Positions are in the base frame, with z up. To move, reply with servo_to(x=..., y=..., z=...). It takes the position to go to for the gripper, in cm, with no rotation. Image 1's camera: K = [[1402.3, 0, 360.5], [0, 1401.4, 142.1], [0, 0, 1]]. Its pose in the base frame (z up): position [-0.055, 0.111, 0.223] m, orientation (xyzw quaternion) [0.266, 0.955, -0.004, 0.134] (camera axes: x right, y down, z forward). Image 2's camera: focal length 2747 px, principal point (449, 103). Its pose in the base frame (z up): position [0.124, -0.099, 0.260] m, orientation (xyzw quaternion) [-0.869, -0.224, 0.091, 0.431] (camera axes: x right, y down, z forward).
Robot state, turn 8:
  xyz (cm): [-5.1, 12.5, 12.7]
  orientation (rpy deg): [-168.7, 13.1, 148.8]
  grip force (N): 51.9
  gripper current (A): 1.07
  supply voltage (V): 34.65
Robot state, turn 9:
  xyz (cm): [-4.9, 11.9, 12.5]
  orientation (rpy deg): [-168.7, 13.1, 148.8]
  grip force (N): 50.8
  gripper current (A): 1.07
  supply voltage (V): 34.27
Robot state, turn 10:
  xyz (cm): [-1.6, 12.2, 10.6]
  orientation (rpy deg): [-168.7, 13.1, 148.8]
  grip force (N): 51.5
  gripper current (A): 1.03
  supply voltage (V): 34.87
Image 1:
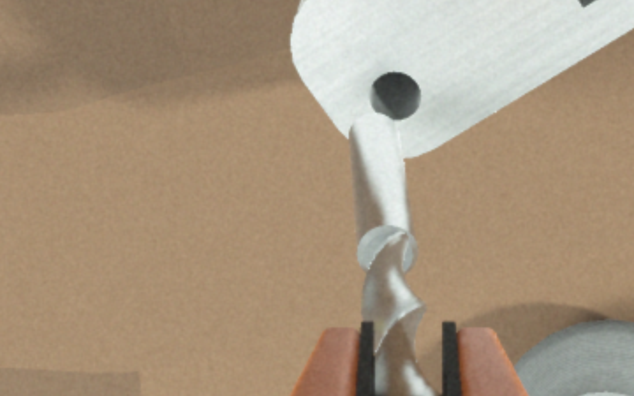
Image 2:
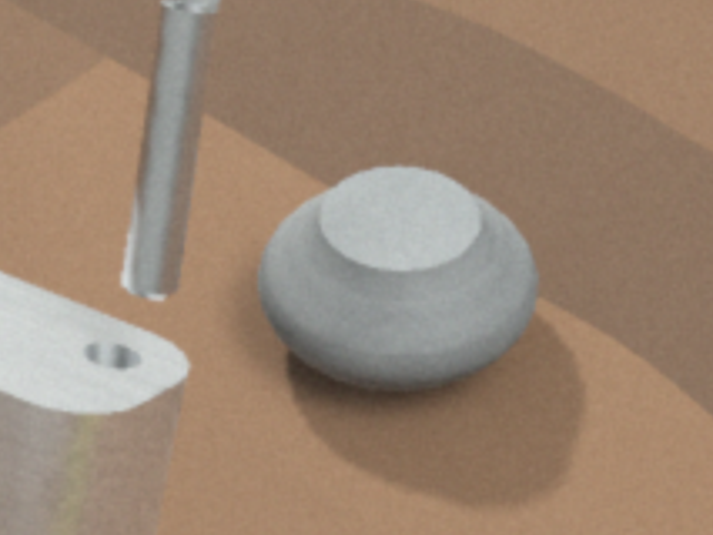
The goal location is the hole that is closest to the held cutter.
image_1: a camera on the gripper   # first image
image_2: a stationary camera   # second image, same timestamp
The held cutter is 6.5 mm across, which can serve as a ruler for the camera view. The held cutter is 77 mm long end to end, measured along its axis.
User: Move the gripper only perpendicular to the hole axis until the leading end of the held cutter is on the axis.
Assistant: servo_to(x=-1.9, y=12.2, z=10.6)

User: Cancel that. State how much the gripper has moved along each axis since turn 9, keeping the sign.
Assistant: [3.3, 0.3, -1.9]
